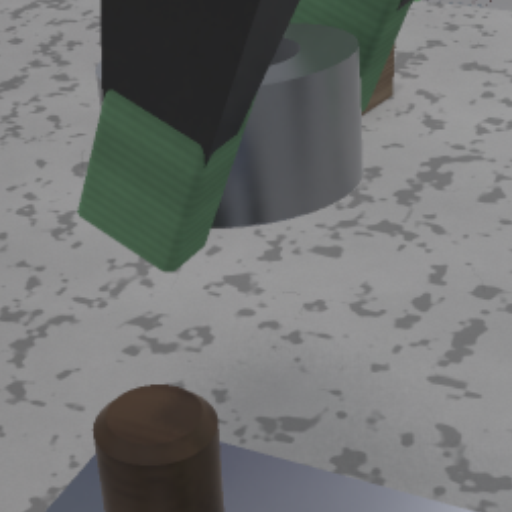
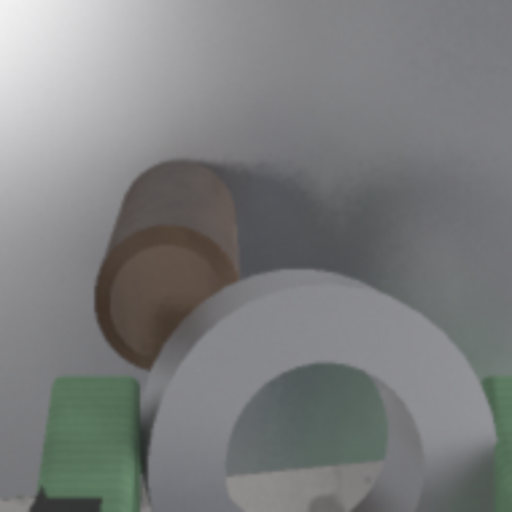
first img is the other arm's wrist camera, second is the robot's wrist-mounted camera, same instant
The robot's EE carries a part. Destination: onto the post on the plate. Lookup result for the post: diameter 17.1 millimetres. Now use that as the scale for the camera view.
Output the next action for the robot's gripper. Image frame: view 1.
Tilt the part's back end 8° to the near side, pivoting on its leading end. Move the part 13 mm left and 8 mm to the near side. Then guide it straight on.
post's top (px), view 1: (154, 413)
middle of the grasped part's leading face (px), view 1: (236, 182)
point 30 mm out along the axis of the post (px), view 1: (133, 218)
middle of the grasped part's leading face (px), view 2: (298, 433)
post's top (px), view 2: (167, 302)
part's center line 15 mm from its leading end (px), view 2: (323, 464)
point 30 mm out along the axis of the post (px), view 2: (158, 370)
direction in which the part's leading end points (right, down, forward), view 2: [-0.10, 0.14, 0.98]
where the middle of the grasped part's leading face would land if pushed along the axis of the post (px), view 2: (285, 357)
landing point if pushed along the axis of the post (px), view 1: (245, 373)

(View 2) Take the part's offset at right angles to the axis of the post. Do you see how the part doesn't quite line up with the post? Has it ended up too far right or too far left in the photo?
It's ended up too far right.

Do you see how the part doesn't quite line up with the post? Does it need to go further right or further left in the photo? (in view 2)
It needs to go further left.

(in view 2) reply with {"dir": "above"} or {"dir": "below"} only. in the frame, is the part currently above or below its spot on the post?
{"dir": "below"}

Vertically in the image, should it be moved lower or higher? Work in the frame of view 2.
Higher
